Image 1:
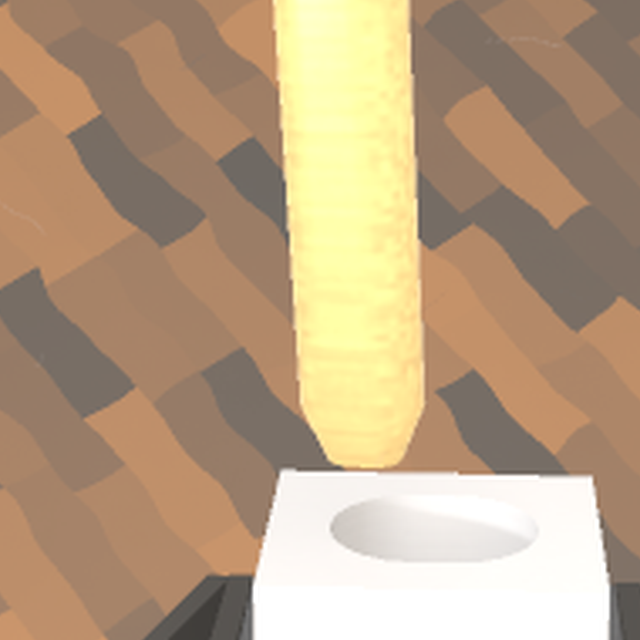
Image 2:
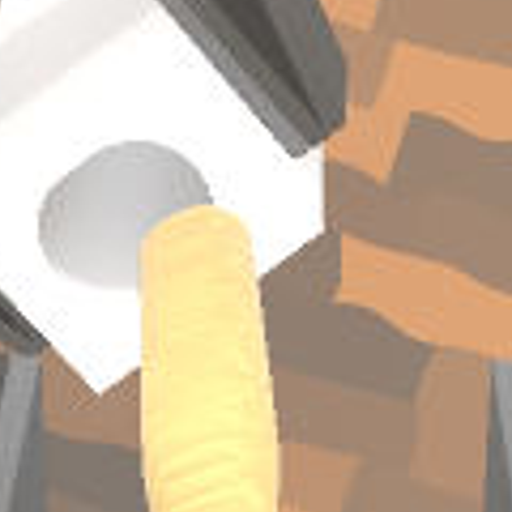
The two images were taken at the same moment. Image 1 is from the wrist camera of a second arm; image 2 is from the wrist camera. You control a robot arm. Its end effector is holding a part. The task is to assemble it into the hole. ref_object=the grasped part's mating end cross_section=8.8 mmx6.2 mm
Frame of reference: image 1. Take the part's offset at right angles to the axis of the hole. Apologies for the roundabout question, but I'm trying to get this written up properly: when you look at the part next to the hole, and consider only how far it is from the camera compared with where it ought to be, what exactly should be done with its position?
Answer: Move it closer to the camera
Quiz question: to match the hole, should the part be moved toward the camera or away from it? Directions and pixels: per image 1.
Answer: Toward it
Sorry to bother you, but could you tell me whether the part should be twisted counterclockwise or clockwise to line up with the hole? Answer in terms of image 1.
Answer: Counterclockwise
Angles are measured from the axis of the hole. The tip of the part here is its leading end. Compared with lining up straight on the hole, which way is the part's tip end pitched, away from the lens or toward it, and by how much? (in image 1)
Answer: Toward the lens, 3°
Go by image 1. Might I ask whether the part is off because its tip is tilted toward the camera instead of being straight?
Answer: Yes
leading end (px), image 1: (365, 458)
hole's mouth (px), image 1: (434, 527)
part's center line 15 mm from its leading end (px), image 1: (354, 245)
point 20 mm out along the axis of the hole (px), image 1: (438, 245)
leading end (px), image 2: (194, 230)
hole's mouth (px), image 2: (125, 221)
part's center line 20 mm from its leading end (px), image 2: (202, 346)
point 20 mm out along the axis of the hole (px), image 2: (107, 333)
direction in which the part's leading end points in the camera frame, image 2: [-0.06, -0.44, 0.90]
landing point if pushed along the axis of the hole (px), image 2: (196, 209)
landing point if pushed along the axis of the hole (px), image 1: (365, 511)
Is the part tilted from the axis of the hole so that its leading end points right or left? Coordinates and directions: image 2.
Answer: left
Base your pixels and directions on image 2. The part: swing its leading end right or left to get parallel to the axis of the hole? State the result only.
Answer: right
